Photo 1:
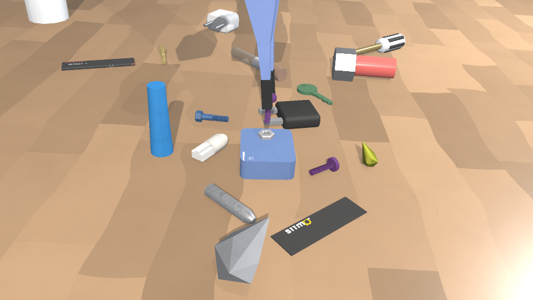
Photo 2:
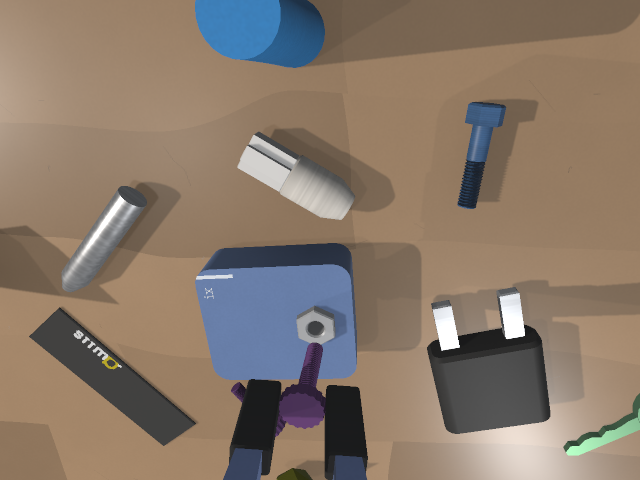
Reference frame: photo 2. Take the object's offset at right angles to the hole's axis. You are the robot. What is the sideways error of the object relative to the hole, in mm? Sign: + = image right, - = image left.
+0.9 mm
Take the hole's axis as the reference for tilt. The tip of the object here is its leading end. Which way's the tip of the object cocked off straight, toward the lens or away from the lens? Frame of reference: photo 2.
Toward
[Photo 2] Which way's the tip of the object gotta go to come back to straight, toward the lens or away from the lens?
Away
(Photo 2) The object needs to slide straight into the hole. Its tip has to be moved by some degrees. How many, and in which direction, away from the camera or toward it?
2.0 degrees, away from the camera.
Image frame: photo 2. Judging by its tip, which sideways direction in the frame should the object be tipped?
Left
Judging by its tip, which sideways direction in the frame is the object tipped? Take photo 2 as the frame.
Right
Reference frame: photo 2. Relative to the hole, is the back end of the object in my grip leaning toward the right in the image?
No
